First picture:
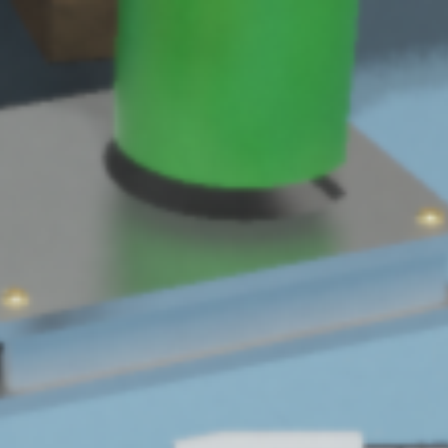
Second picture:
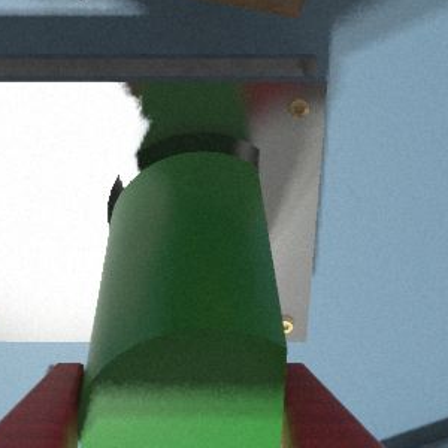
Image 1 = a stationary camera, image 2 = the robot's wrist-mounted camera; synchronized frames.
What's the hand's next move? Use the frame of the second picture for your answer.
It's lined up and straight, so guide it straight in.
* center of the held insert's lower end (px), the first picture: [235, 132]
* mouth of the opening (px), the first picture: [230, 163]
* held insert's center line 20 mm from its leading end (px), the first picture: [243, 13]
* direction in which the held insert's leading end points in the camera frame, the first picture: [-0.02, 0.79, 0.61]
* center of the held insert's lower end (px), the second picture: [202, 232]
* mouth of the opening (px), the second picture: [201, 216]
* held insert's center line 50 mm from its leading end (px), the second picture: [207, 422]
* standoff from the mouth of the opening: 5.4 mm
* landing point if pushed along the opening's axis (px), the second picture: [201, 218]
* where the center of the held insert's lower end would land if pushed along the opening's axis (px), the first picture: [233, 164]
